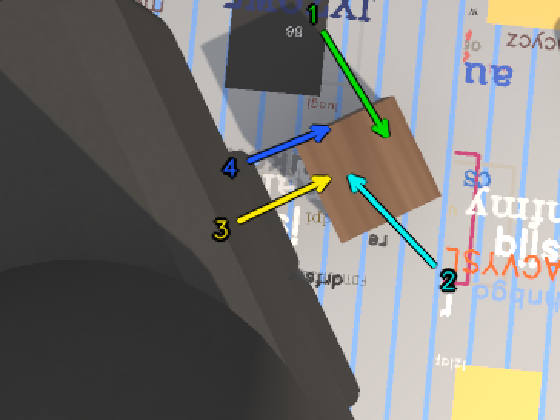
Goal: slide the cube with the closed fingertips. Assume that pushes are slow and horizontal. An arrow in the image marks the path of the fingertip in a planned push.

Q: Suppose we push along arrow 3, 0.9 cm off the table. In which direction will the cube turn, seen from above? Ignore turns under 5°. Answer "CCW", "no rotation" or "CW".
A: no rotation
